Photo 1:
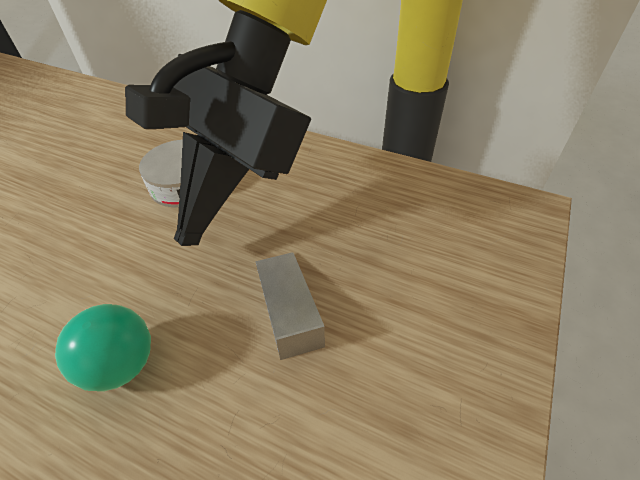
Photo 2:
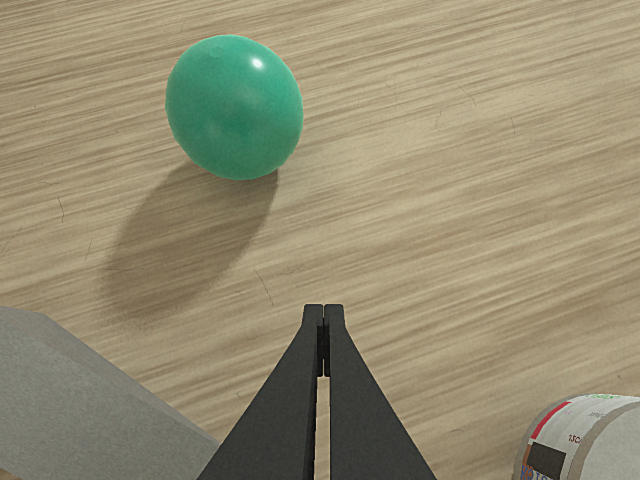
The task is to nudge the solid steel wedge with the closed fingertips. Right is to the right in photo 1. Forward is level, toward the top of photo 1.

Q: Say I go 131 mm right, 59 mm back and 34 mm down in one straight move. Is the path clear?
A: No
